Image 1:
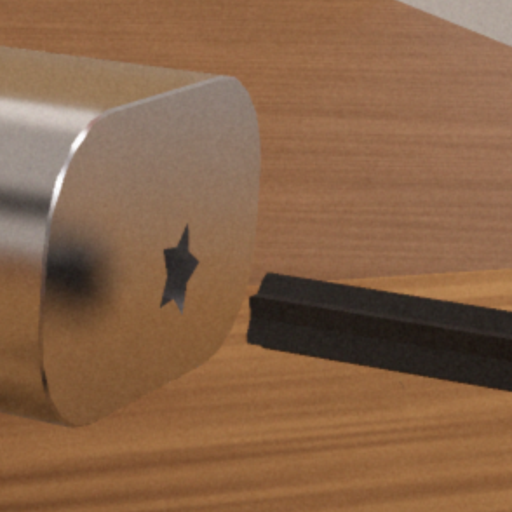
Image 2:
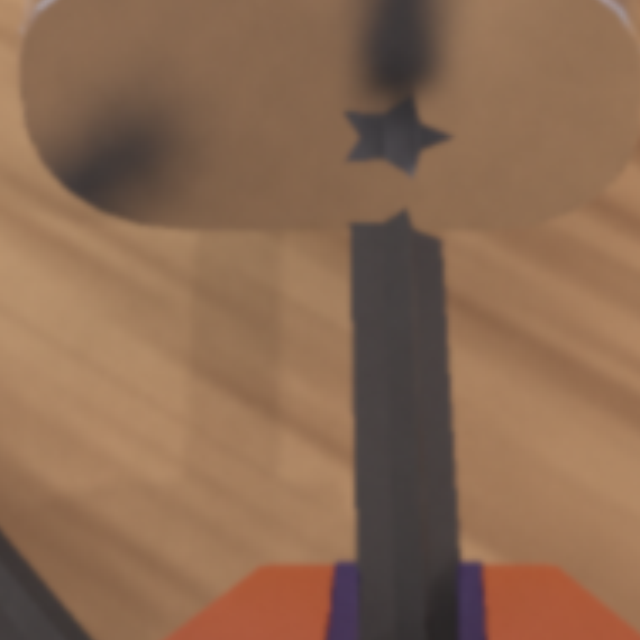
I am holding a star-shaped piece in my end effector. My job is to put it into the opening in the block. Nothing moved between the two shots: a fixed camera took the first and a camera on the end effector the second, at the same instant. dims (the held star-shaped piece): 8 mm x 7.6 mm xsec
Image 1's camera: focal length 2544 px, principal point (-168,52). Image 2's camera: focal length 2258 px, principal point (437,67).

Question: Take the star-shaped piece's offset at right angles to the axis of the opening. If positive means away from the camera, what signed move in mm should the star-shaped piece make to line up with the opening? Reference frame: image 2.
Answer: -3 mm
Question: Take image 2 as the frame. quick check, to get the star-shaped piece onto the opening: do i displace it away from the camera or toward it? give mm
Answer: toward the camera, 3 mm
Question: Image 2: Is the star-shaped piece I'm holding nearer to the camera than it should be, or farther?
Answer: It's farther than it should be.
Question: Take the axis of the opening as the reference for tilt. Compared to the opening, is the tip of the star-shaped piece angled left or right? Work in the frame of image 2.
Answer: Left.
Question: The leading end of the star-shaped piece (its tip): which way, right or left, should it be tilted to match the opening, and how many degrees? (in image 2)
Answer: Right, 2°
